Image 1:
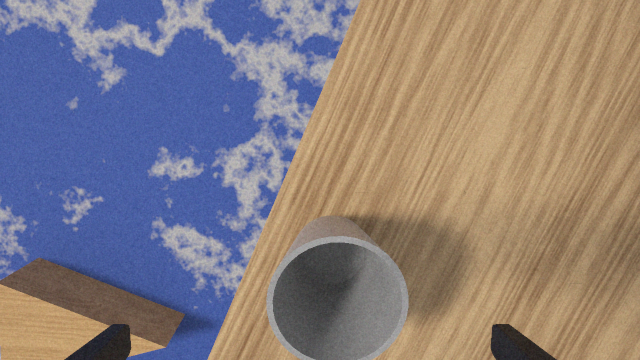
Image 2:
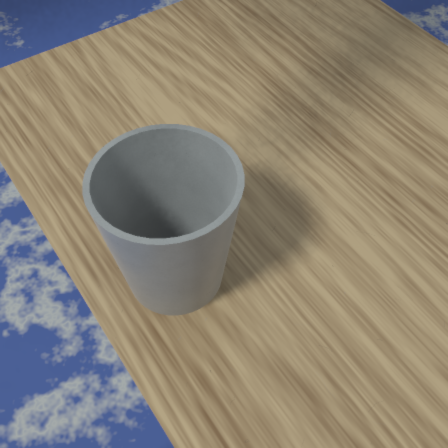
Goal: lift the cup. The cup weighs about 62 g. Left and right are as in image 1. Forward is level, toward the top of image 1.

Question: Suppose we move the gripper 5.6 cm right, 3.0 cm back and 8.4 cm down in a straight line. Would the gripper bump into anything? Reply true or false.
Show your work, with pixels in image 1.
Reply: Path of the gripper's tip: (312, 336) to (429, 298)
Height above the table: 20.0 cm to 11.6 cm
Nothing is in the way.
Answer: false
